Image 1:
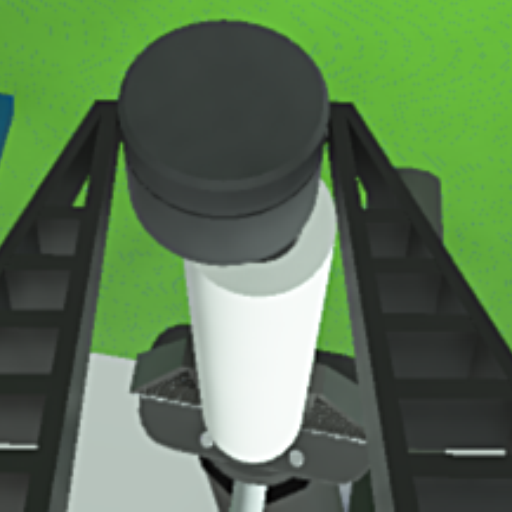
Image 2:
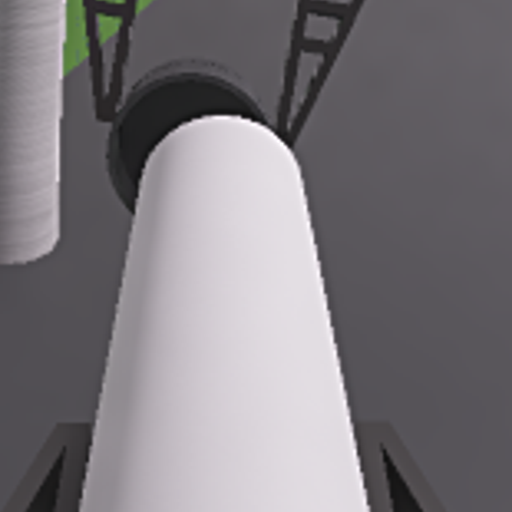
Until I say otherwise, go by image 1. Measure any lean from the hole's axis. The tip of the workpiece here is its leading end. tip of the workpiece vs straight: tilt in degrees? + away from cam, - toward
-5°
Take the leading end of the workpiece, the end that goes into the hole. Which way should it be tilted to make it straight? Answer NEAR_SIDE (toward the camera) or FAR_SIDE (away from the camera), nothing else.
FAR_SIDE
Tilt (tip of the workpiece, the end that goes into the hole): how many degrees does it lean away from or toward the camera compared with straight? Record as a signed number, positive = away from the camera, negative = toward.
-5°
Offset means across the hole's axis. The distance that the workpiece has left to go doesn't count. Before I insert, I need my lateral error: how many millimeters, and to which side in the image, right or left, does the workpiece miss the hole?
6.8 mm, right
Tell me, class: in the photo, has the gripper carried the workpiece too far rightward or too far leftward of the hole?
It has carried it too far rightward.
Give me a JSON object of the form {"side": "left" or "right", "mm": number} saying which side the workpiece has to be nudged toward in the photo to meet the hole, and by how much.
{"side": "left", "mm": 6.8}
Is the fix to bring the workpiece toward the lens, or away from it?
Toward the lens, 2.5 mm.
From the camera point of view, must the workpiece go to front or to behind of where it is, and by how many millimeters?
To front, 2.5 mm
